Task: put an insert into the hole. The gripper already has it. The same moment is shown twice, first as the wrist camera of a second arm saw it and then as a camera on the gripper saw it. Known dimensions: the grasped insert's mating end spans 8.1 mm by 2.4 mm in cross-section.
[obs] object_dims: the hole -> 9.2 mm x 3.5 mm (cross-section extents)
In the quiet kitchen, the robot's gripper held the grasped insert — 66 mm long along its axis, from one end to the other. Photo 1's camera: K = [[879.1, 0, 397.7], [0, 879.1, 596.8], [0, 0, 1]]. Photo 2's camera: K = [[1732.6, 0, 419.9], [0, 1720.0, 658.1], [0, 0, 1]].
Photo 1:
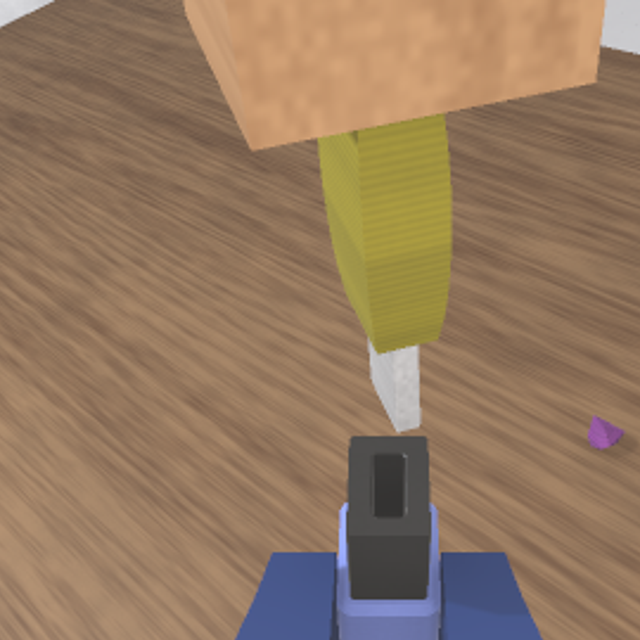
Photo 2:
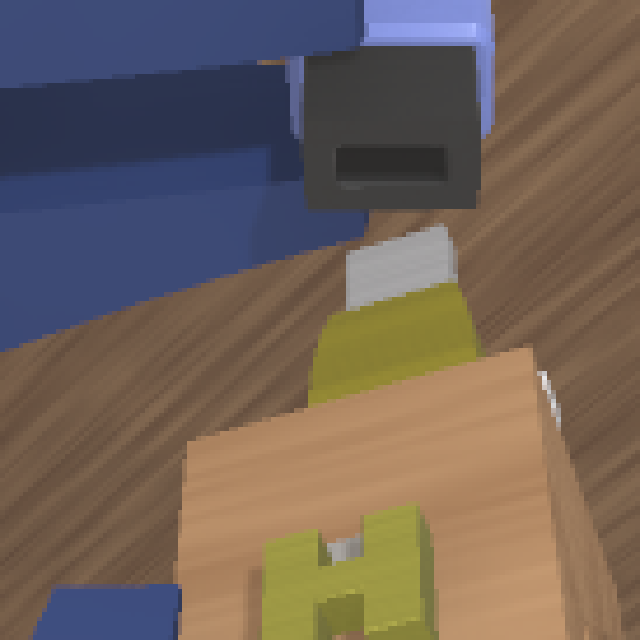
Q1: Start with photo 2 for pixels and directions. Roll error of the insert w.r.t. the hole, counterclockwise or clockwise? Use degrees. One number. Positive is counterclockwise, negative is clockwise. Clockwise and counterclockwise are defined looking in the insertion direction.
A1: 18
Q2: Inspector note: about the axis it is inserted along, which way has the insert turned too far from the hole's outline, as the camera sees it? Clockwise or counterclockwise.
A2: counterclockwise
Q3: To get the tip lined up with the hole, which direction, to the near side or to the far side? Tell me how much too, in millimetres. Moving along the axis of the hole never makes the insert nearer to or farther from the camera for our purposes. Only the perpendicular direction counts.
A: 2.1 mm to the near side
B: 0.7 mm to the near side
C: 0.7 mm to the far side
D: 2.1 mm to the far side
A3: B
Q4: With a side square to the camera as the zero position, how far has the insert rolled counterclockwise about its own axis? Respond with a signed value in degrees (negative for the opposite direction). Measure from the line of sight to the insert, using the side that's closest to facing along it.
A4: 17
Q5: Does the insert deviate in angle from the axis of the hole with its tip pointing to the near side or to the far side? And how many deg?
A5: Far side, 3 deg
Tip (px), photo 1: (395, 404)
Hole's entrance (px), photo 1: (388, 483)
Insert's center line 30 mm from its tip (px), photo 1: (375, 57)
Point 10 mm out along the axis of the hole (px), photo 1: (388, 409)
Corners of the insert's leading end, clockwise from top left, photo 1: (372, 382), (394, 377), (420, 426), (397, 432)
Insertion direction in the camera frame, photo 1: [-0.01, 0.60, 0.80]
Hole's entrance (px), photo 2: (391, 166)
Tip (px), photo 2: (400, 250)
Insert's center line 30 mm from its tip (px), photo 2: (411, 512)
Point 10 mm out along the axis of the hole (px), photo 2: (392, 241)
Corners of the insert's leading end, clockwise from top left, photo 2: (347, 252), (443, 224), (452, 247), (357, 276)
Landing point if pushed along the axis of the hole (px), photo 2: (399, 173)
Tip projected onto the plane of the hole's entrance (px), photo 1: (395, 479)
